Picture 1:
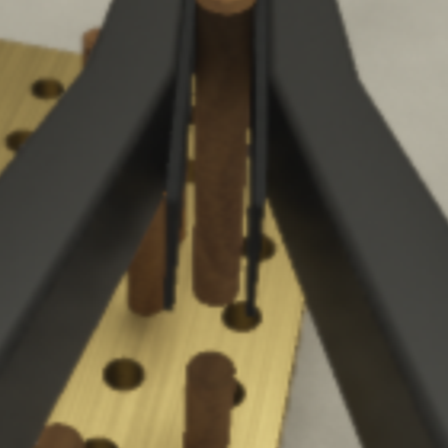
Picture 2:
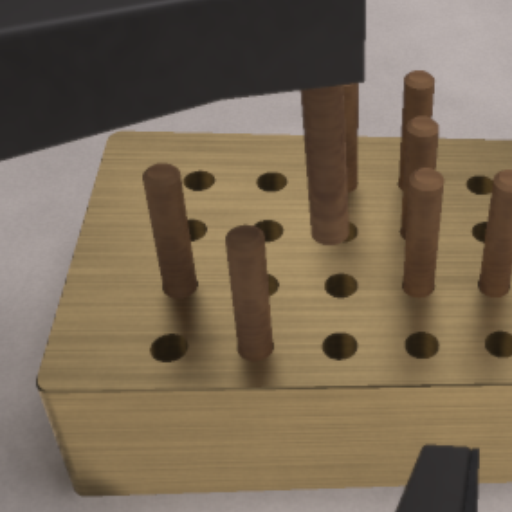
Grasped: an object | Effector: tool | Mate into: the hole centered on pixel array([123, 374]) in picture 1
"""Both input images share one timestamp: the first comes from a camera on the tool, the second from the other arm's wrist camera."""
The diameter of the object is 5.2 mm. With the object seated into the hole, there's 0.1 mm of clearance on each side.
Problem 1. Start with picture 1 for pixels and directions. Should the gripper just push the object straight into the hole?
Not yet. Shift the object 10.6 mm to the left and 3.5 mm further from the camera. Then guide it straight in.
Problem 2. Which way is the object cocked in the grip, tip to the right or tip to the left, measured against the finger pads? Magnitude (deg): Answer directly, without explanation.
Right, 1 degree
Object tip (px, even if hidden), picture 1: (215, 293)
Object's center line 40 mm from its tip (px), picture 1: (224, 25)
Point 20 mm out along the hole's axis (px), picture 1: (120, 279)
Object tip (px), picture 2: (330, 236)
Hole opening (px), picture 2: (341, 285)
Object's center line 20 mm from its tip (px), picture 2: (323, 121)
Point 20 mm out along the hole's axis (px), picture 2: (340, 195)
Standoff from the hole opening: 22.2 mm
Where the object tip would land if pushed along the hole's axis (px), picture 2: (331, 338)
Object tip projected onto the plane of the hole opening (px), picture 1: (209, 398)
